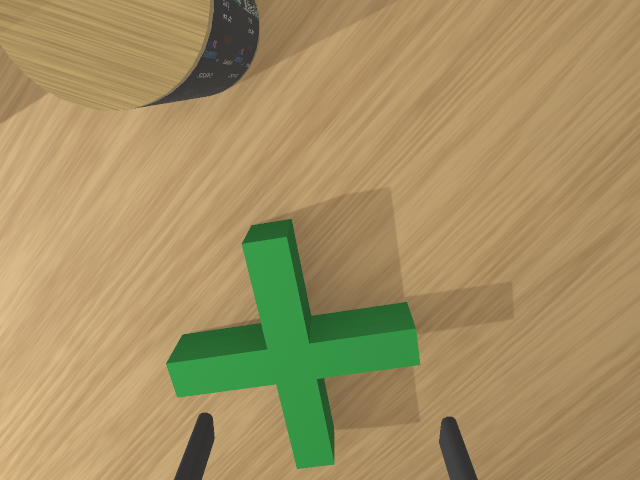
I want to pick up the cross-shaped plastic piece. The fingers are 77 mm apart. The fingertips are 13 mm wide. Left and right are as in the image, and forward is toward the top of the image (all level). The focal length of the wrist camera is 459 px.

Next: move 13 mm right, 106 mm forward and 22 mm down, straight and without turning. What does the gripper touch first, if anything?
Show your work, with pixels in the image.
Path of the gripper's tip: (326, 427) to (370, 102)
Height above the table: 144 mm to 122 mm
Nothing is in the way.
Answer: Nothing

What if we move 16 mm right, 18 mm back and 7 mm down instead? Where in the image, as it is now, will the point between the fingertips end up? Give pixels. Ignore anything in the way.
(368, 454)

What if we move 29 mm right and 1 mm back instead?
(411, 432)

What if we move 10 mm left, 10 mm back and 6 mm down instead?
(300, 438)

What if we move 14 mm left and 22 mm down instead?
(291, 385)

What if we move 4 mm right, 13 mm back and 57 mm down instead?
(335, 362)

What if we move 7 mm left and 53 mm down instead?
(312, 342)
